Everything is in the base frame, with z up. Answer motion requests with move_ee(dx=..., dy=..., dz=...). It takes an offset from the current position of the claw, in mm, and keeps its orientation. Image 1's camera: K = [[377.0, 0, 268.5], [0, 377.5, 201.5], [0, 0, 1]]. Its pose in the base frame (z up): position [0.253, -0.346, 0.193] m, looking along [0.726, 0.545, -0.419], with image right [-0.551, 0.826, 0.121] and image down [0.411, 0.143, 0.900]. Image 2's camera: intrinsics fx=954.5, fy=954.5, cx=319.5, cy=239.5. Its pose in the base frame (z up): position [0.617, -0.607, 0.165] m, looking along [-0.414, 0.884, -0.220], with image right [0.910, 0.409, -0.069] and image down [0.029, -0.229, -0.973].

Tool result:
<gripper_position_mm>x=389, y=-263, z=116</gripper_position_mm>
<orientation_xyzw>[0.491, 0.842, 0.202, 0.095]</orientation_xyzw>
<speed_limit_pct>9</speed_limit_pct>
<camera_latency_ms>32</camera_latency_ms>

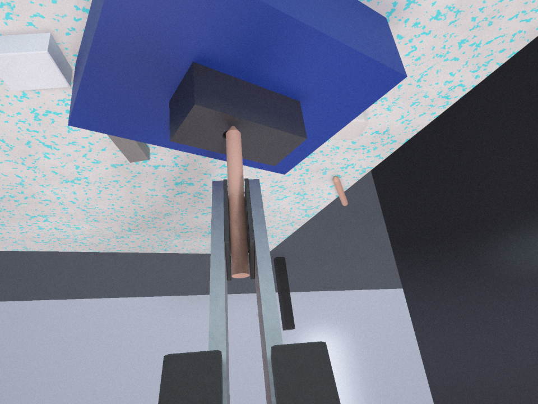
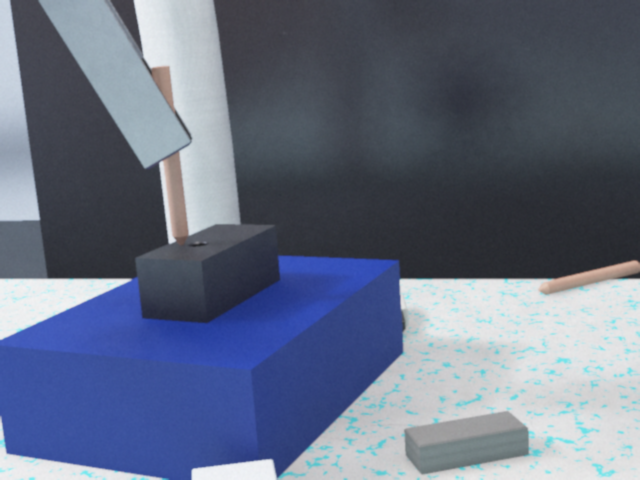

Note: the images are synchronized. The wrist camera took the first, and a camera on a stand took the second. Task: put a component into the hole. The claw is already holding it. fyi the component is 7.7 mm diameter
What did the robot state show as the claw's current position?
x=389, y=-263, z=116
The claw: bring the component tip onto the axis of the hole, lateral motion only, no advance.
move_ee(dx=7, dy=3, dz=0)
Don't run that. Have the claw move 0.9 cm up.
move_ee(dx=0, dy=0, dz=9)
